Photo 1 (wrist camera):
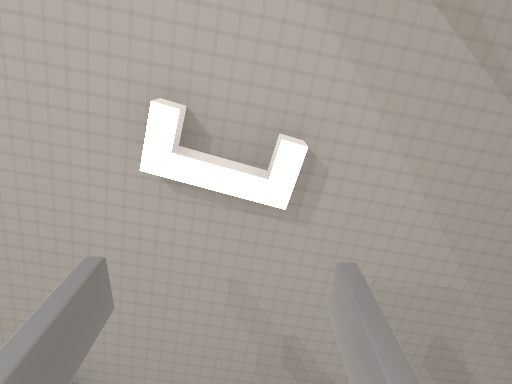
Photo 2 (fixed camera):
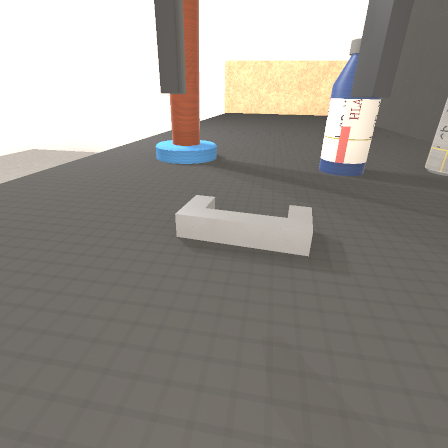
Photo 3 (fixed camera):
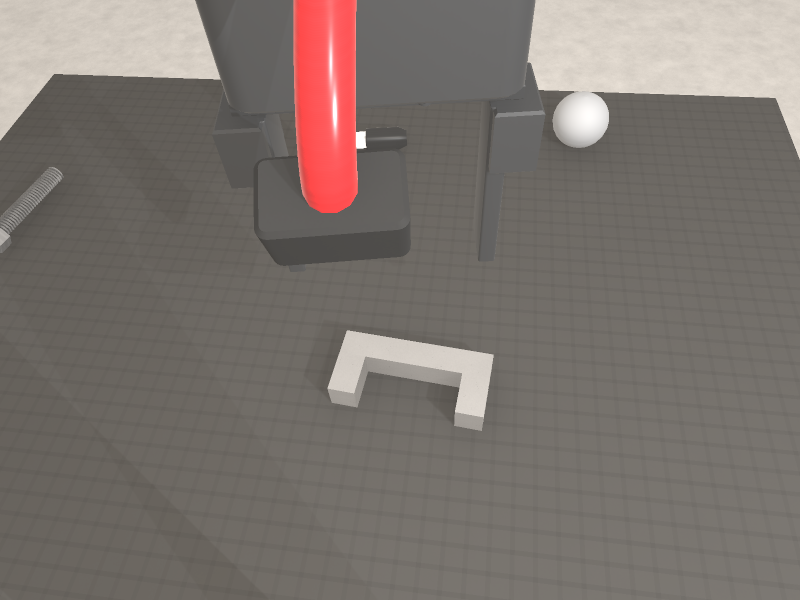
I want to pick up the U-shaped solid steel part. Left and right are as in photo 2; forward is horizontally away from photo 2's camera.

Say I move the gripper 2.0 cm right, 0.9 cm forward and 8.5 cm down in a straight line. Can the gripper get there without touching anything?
No.
